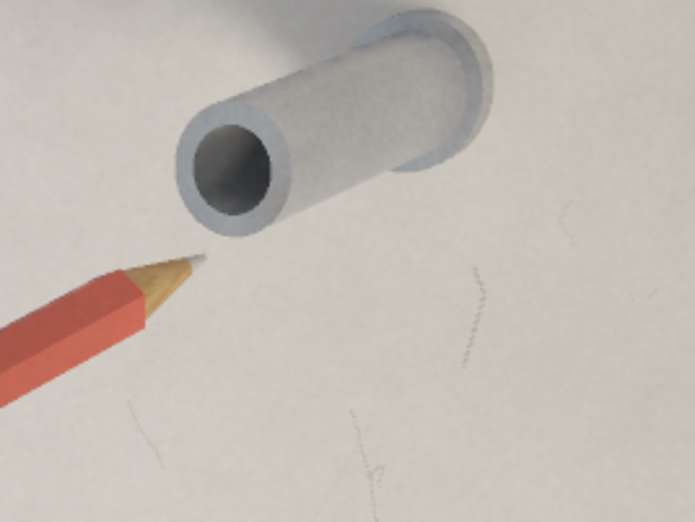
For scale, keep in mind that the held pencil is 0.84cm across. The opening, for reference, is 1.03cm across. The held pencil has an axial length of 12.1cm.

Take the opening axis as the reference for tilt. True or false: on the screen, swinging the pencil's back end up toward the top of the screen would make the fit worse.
False
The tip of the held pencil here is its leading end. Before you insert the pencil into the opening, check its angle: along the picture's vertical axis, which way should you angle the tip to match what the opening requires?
Down
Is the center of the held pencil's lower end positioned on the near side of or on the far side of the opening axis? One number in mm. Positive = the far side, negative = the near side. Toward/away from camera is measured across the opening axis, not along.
3.8
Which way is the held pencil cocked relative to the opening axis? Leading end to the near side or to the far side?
Near side
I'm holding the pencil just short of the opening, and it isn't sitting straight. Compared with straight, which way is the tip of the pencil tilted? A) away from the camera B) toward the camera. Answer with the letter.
B
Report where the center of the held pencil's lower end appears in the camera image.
[204, 257]
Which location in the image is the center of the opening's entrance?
[231, 170]
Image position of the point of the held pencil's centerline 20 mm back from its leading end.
[77, 325]
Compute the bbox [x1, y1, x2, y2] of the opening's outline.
[193, 124, 271, 215]
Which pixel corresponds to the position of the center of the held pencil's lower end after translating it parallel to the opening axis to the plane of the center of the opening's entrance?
[229, 245]
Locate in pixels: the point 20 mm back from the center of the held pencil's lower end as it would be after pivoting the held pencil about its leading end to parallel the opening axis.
[91, 309]
